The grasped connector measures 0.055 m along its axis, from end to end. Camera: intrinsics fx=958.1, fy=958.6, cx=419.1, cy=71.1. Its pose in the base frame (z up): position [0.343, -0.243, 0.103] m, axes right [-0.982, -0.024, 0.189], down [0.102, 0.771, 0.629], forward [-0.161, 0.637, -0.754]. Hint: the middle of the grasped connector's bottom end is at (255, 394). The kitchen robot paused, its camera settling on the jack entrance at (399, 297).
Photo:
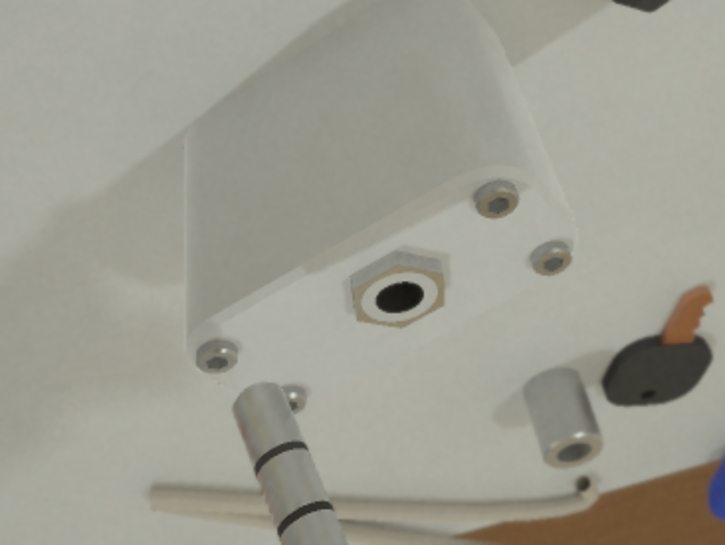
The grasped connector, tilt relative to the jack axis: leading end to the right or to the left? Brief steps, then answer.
Leading end at (255, 394)
10 mm back along its center line: (284, 467)
If it were straight, that would be at (260, 473)
The difference has a component of 24.1 px to the right
At about 9.14 px/mm, that's 24.1 / 9.14 = 2.6 mm
Its rear end leans asin(2.6 / 10) = 15° that way, so its leading end points to the left
Answer: Left
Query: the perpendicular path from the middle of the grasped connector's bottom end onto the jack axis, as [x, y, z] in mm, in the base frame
[-19.6, 1.1, 0.0]
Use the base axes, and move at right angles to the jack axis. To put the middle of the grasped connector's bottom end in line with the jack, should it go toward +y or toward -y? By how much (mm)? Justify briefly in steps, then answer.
Move to the right ≈ 19.5 mm, along [-1.00, -0.05, 0.00]
Move further from the camera ≈ 2.0 mm, along [-0.05, 1.00, 0.00]
y: 19.5 × -0.05 + 2.0 × 1.0 = 1.0 mm
Answer: +y, 1.0 mm
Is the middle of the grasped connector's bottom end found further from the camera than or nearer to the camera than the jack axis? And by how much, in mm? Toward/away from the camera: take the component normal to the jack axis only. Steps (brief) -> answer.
Leading end at (255, 394), jack at (399, 297)
Gap along the axis ≈ 11.7 mm
Pushed straight in, it lands at (249, 313)
Its miss has a component of 9.5 px nearer to the camera
Scale that way ≈ 4.71 px/mm
Offset = 9.5 / 4.71 = 2.0 mm
Answer: Nearer, 2.0 mm
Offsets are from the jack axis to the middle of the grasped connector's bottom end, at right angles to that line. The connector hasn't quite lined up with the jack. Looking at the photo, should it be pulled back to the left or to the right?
It should be pulled back to the right.
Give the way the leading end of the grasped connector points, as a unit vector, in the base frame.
[0.26, -0.01, -0.96]
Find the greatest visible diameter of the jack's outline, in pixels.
50 px
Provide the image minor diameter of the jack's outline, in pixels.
30 px
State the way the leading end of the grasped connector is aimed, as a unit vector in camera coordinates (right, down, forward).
[-0.44, -0.59, 0.68]
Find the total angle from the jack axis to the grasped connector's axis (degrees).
15 deg
